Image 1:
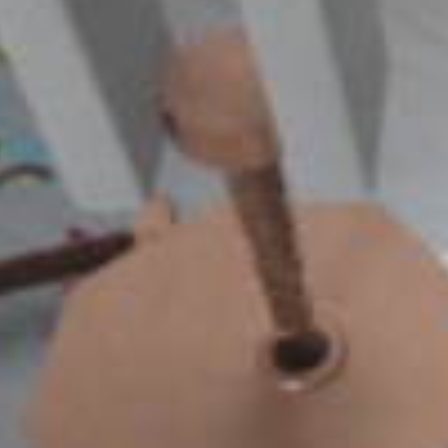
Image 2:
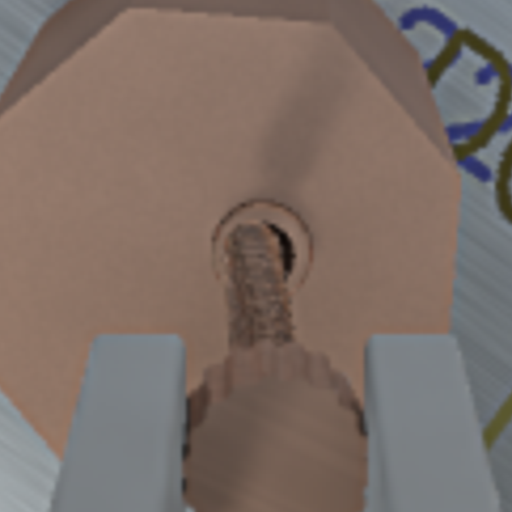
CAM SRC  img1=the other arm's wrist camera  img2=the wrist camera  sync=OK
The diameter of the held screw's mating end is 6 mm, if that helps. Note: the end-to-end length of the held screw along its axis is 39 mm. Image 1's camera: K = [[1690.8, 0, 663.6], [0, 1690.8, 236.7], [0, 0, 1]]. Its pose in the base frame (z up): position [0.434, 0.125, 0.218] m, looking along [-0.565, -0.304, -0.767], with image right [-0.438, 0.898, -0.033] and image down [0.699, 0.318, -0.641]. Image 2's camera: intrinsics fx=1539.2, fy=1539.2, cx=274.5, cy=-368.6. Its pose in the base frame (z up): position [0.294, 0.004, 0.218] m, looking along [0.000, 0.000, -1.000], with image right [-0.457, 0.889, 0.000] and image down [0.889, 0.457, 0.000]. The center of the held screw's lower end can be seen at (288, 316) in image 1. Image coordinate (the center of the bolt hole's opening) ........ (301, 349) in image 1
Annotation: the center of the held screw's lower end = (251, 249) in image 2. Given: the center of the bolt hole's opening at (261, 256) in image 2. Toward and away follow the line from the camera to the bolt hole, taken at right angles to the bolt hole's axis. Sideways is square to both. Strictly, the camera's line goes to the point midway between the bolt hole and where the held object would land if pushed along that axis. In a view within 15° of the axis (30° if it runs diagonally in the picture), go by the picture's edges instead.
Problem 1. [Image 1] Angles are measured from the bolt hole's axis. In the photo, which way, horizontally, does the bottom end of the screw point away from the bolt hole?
Left
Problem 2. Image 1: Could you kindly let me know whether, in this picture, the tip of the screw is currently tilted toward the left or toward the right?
The tip is tilted toward the left.
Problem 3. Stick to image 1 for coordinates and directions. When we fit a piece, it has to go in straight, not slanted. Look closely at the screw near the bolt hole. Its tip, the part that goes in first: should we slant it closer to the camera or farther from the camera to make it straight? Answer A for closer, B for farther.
A
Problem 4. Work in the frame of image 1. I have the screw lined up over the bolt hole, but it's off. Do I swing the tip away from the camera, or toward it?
Toward the camera.
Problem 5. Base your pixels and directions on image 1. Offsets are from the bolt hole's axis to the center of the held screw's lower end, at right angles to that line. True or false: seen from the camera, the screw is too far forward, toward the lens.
False
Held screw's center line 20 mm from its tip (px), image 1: (261, 205)
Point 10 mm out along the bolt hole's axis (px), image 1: (283, 296)
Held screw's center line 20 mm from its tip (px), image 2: (262, 346)
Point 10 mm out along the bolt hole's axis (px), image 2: (260, 298)
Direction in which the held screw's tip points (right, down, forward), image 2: [-0.06, -0.02, 1.00]
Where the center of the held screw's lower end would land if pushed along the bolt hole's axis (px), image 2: (251, 235)
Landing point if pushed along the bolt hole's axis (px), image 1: (294, 335)
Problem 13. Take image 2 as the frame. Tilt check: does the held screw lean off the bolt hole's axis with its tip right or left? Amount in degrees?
4° left
